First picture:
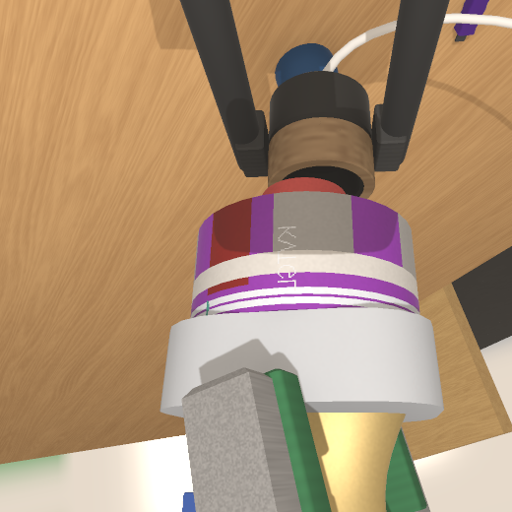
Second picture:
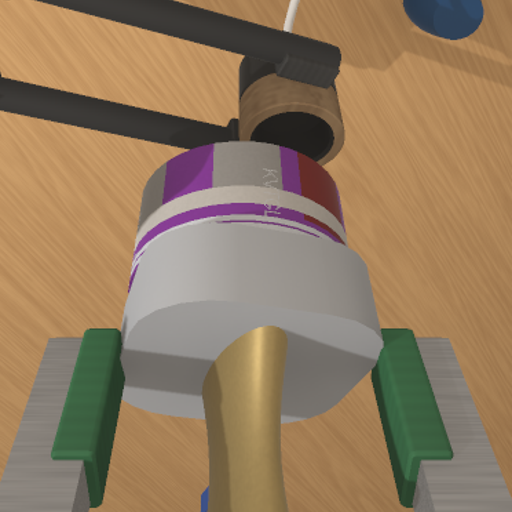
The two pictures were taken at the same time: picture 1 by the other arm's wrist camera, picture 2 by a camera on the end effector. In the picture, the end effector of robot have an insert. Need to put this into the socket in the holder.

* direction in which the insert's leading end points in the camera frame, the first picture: [0.00, -0.92, 0.40]
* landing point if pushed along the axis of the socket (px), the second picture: (240, 137)
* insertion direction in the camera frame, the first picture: [0.00, -0.92, 0.40]
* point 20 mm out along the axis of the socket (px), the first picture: (322, 253)
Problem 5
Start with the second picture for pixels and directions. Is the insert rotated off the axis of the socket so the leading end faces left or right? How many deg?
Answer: 0°
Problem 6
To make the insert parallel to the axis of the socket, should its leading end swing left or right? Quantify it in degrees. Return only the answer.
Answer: 0°
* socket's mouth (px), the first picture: (321, 189)
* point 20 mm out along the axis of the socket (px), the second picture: (297, 198)
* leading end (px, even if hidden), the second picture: (240, 169)
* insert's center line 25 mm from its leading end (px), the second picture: (241, 252)
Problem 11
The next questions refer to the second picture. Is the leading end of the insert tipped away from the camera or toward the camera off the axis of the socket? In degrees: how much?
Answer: 0°
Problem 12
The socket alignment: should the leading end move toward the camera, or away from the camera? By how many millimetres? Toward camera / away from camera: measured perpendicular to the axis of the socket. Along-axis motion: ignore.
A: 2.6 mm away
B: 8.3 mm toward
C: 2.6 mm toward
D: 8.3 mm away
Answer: A
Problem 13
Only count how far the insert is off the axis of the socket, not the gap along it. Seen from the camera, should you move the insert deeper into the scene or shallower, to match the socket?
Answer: Deeper
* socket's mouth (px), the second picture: (292, 141)
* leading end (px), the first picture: (304, 199)
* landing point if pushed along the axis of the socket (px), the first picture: (303, 161)
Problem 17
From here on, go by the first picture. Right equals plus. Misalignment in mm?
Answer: -4.7 mm
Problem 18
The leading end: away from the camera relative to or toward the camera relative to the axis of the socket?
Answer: toward
